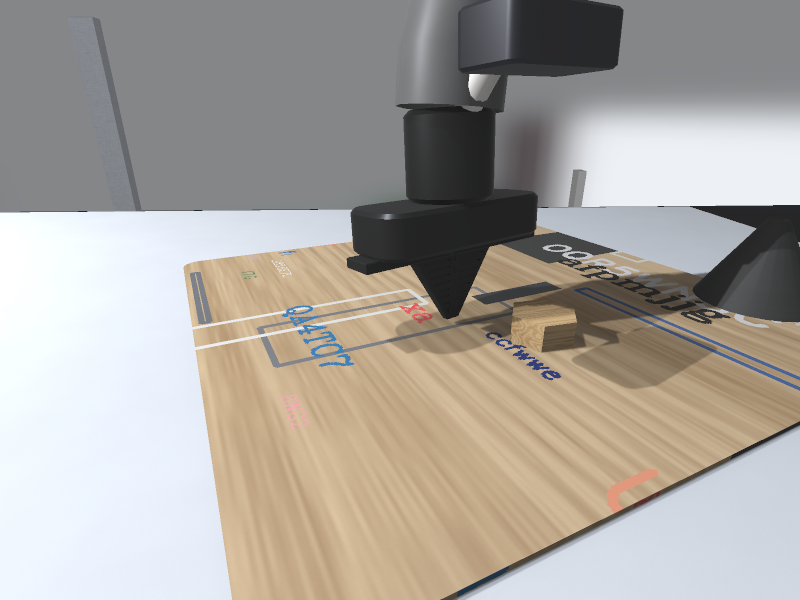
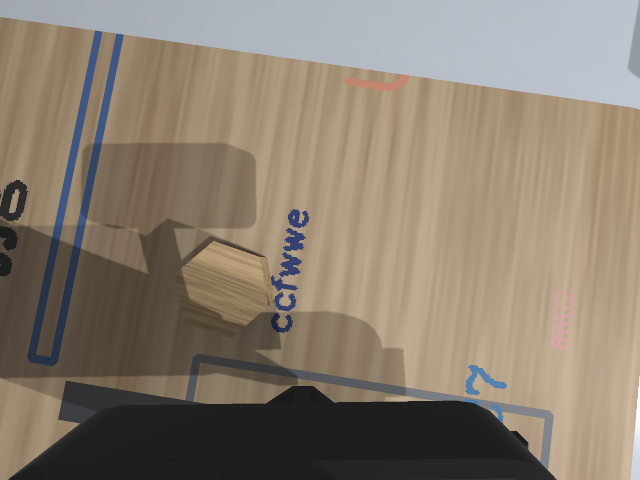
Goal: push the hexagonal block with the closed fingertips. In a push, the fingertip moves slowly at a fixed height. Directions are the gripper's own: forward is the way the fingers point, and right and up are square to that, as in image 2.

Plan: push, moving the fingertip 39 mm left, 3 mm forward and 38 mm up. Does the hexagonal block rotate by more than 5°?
Yes.

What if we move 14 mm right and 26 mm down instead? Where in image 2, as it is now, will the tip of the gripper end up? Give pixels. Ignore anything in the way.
(334, 447)
